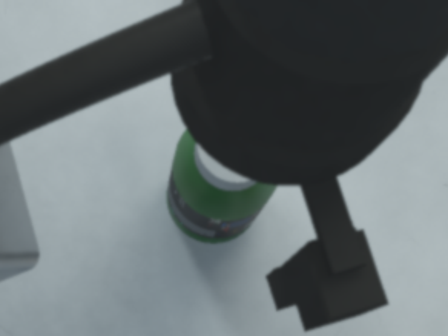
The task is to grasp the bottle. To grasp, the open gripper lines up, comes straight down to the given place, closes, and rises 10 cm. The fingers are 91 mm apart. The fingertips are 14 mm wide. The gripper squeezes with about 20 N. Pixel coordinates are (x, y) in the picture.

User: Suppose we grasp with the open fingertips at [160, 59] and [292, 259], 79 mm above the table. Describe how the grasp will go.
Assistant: It's held firmly, and lifts cleanly.
